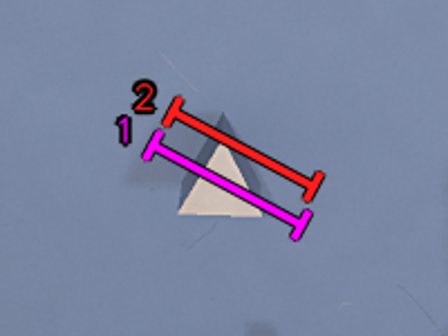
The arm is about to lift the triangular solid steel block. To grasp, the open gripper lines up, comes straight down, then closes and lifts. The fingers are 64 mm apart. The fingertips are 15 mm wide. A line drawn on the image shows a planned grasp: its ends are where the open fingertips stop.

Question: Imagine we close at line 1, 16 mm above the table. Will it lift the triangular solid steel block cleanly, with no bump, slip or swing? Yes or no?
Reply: Yes
